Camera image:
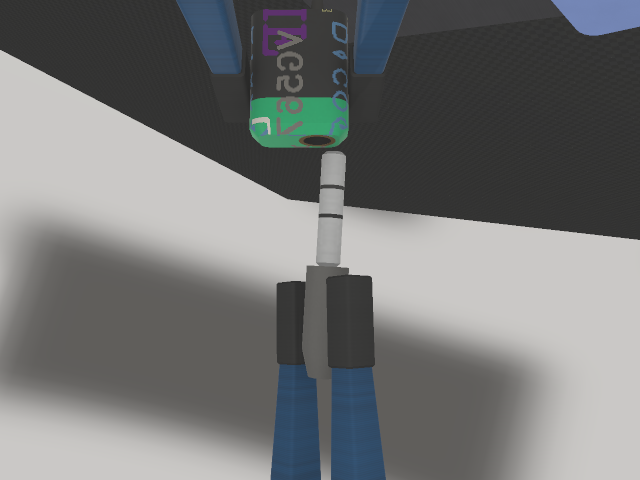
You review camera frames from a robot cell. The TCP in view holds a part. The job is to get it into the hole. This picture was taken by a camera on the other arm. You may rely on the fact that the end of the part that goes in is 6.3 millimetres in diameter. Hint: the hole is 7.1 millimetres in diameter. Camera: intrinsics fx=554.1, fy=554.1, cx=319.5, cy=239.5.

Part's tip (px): (334, 152)
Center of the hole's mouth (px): (317, 140)
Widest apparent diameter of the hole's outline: 28 px
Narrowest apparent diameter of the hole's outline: 9 px
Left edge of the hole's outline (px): (303, 140)
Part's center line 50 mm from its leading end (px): (323, 344)
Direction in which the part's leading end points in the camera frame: [0.06, -1.00, 0.06]
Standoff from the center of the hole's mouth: 1.3 mm
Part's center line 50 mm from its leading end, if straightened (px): (334, 346)
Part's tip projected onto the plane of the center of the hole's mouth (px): (334, 147)

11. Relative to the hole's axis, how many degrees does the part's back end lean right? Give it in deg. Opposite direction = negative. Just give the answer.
-3.3

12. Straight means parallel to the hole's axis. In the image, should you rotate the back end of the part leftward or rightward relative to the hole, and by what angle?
Rightward, 3.3°

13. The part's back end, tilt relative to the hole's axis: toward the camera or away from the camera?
Away

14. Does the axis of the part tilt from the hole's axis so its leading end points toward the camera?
Yes

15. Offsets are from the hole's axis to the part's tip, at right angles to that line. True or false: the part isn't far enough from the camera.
False

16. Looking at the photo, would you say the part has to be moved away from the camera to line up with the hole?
No
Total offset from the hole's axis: 7.5 mm
